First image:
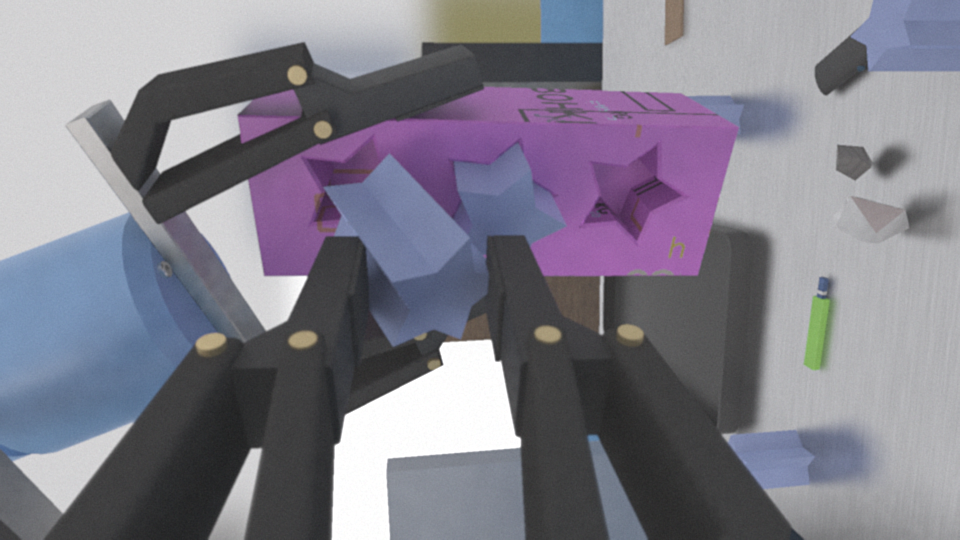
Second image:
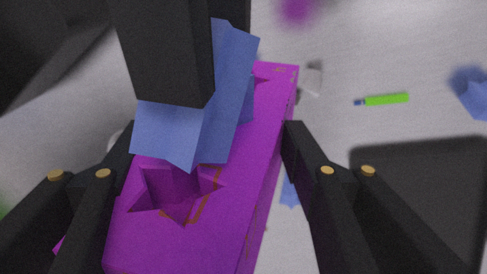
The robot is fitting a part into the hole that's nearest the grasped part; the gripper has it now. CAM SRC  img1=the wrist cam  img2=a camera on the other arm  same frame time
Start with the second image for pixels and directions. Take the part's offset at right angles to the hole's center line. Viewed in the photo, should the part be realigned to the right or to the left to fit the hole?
Left

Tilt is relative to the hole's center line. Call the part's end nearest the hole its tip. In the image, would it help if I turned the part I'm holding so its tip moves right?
Yes

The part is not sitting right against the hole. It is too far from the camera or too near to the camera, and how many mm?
Too far from the camera, by 5 mm.

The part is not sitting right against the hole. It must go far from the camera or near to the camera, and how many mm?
Near to the camera, by 5 mm.

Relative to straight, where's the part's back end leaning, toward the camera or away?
It's leaning away from the camera.

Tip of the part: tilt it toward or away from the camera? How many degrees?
Away, 19°
